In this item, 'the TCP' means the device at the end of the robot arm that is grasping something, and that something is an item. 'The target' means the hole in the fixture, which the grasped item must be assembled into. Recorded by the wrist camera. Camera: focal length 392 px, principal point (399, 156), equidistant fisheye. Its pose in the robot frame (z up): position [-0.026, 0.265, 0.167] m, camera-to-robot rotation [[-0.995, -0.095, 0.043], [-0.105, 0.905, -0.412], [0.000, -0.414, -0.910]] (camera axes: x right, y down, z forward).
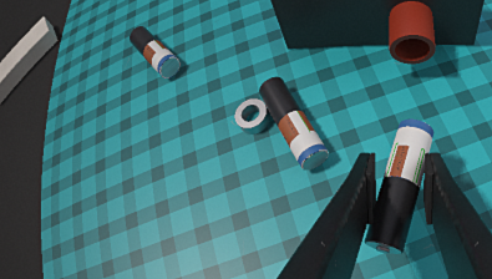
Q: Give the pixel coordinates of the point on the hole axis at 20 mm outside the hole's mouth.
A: (413, 84)

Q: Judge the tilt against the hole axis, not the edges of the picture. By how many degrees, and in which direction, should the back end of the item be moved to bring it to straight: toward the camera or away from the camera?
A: 2°, away from the camera

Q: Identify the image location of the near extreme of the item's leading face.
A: (416, 119)

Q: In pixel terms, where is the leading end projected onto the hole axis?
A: (415, 134)

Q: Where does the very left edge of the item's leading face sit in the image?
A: (399, 125)

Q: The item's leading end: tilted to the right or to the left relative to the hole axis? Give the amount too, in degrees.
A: 15° right

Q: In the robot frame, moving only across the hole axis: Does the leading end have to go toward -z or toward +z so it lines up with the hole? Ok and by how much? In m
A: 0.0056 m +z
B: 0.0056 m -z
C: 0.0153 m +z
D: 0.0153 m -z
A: B

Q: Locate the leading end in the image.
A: (416, 128)

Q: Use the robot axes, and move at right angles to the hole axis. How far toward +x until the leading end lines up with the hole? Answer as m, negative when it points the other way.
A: 0.0002

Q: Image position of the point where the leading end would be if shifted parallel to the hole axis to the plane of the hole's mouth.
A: (413, 42)

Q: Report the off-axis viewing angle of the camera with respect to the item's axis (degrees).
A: 60

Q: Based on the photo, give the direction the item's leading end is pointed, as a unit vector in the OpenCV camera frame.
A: [0.25, -0.87, 0.42]

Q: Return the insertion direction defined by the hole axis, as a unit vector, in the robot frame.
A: [0.12, -0.99, 0.00]

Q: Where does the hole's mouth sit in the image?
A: (412, 50)

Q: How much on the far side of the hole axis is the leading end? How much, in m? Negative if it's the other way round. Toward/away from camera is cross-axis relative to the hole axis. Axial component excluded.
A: -0.0056

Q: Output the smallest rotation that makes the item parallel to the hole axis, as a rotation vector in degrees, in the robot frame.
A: [-1, 0, 15]

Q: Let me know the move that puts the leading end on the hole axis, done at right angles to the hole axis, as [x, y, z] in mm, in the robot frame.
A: [0.2, 0.0, -5.6]

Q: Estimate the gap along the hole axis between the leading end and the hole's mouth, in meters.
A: 0.0455

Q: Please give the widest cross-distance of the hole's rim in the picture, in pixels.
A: 35

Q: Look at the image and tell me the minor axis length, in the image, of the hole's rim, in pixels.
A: 22

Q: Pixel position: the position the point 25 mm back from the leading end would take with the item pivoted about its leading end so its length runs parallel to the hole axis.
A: (418, 187)

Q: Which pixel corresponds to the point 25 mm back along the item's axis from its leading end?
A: (401, 184)

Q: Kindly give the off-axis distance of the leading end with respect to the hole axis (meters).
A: 0.0056
